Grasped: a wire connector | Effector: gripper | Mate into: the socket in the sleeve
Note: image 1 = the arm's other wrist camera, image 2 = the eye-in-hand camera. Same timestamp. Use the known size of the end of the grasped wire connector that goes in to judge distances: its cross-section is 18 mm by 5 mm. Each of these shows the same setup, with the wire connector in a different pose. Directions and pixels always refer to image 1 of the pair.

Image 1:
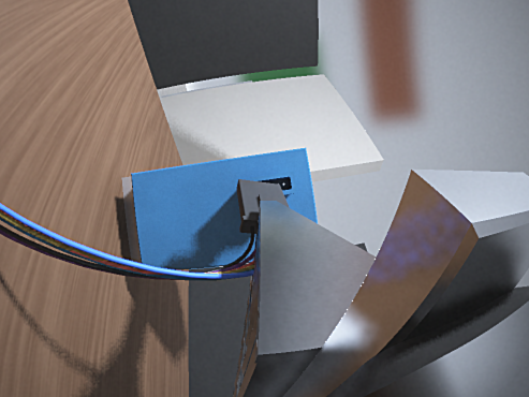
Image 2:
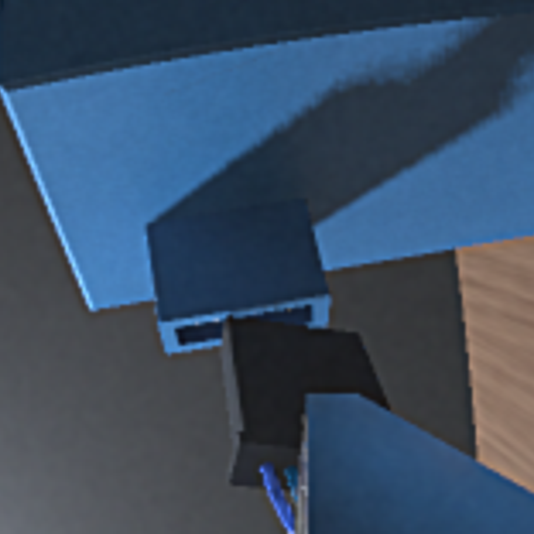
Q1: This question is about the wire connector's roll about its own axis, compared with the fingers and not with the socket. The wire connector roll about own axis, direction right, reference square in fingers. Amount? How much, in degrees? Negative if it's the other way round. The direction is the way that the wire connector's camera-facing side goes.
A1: 8
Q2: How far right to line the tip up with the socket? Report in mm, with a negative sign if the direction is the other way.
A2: 5
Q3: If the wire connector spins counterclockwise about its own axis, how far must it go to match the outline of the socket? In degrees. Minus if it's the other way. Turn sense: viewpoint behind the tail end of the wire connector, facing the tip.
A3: 18
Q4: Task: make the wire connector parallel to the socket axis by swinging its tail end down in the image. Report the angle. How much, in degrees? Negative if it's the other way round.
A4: -34
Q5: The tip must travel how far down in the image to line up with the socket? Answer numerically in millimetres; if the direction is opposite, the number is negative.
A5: 0
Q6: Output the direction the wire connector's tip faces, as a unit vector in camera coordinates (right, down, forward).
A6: [0.00, -0.45, 0.89]

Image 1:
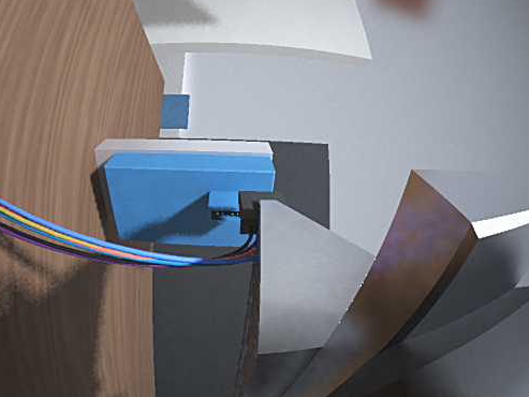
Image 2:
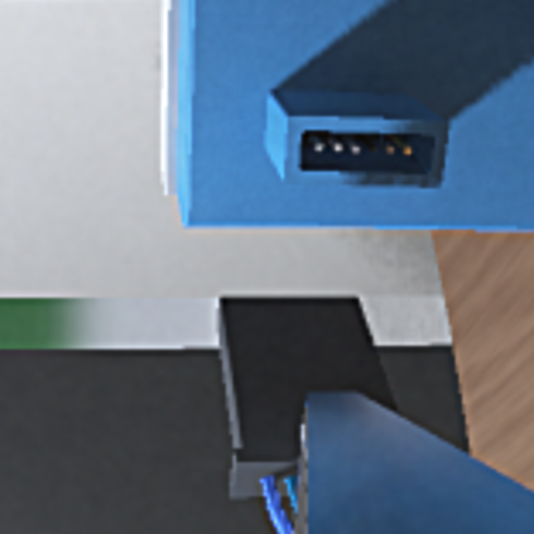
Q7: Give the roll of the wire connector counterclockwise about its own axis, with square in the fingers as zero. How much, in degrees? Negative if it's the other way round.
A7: 0
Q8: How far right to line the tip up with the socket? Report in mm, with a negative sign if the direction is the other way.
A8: -14
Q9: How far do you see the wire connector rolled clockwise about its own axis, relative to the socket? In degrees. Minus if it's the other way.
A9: 0
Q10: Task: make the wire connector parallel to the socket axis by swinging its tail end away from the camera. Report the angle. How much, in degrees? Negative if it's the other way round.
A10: 11
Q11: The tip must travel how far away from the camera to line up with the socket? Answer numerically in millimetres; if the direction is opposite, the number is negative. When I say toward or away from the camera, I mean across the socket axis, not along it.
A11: 16
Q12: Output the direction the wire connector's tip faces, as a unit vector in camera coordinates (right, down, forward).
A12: [0.04, -0.28, 0.96]

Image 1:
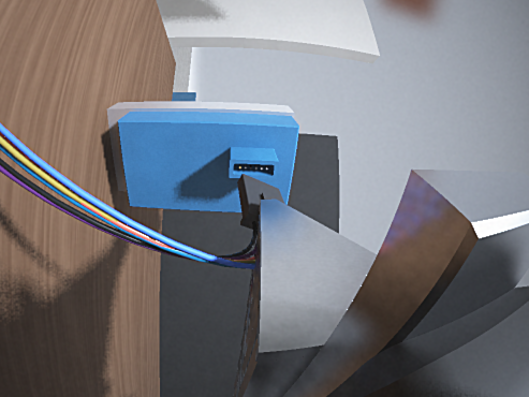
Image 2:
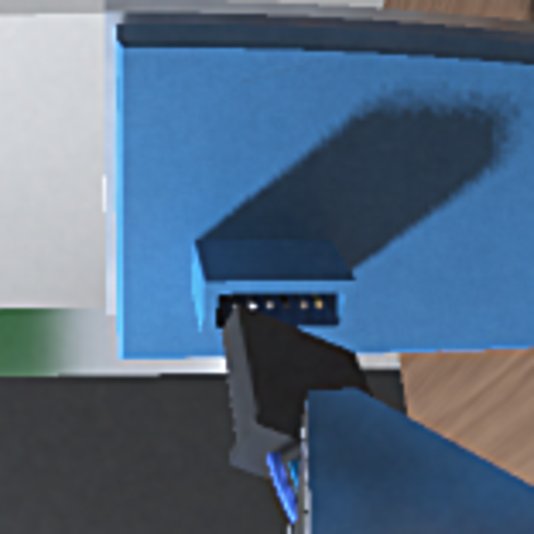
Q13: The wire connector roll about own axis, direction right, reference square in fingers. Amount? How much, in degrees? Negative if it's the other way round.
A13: 24
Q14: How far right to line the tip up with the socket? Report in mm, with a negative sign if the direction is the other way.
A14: -1
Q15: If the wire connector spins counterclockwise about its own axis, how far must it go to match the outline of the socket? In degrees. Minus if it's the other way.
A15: 24
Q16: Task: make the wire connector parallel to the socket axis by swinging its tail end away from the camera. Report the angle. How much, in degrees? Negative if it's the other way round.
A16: -1
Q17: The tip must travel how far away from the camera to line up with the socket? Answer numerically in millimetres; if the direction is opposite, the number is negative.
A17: -2
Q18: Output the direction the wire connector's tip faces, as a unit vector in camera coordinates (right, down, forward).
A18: [0.01, -0.46, 0.89]

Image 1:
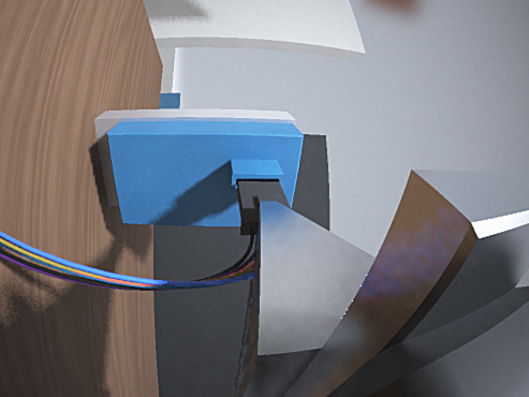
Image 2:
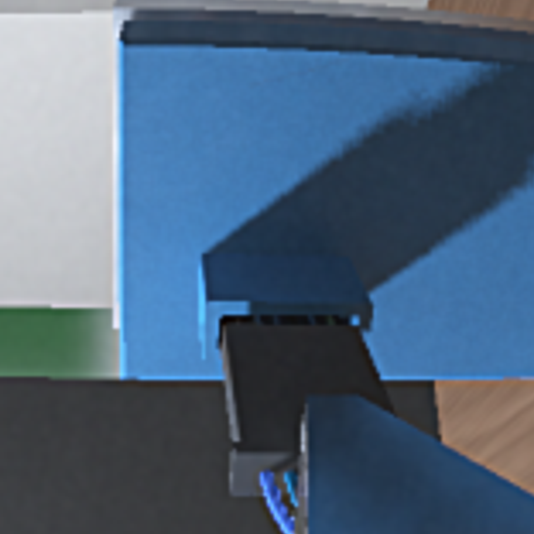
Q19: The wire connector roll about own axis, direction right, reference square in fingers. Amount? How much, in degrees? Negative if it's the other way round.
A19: 0
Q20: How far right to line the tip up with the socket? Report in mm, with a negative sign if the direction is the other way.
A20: 0
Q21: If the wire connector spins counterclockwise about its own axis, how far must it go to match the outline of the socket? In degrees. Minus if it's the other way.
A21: 0
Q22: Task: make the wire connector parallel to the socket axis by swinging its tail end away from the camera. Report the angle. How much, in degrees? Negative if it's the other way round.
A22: 0
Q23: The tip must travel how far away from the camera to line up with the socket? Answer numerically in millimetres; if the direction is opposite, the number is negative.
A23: 0
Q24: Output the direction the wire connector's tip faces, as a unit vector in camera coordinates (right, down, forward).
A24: [0.00, -0.45, 0.89]
